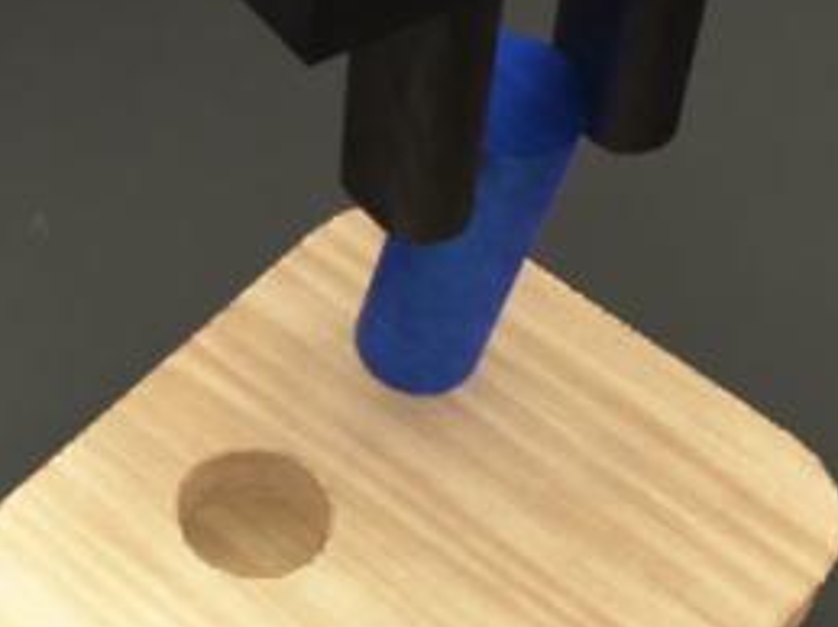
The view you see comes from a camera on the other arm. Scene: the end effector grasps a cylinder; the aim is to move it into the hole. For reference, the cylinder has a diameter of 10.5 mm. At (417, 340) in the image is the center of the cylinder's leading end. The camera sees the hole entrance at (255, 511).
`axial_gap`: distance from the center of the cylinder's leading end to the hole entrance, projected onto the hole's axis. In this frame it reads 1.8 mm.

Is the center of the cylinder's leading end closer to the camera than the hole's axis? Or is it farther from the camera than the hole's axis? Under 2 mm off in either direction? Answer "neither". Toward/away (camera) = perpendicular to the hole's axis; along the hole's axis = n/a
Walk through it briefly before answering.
Leading end at (417, 340), hole at (255, 511)
Gap along the axis ≈ 1.8 mm
Pushed straight in, it lands at (414, 353)
Its miss has a component of 183.0 px farther from the camera
Scale that way ≈ 10.04 px/mm
Offset = 183.0 / 10.04 = 18.2 mm
So: Farther

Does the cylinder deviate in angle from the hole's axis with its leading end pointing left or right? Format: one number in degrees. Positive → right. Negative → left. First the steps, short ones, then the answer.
Leading end at (417, 340)
30 mm back along its center line: (505, 120)
If it were straight, that would be at (477, 79)
The difference has a component of 34.8 px right
At about 14.4 px/mm, that's 34.8 / 14.4 = 2.4 mm
Its rear end leans asin(2.4 / 30) = 5° that way, so its leading end points left
So: -5

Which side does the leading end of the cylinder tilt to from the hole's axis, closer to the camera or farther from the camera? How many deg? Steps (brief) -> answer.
If it were straight, the cylinder would be seen about 39° from end-on
It's seen about 33° from end-on
Its rear end leans 39 - 33 = 6° closer to the camera, so its leading end points farther from the camera
So: Farther, 6°
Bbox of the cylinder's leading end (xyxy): [354, 286, 480, 395]
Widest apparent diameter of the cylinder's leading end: 129 px
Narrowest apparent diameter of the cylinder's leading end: 107 px
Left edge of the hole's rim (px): (179, 497)
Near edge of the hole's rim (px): (241, 575)
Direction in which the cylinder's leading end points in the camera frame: [-0.06, 0.42, 0.91]
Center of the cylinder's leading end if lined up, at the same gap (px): (256, 498)
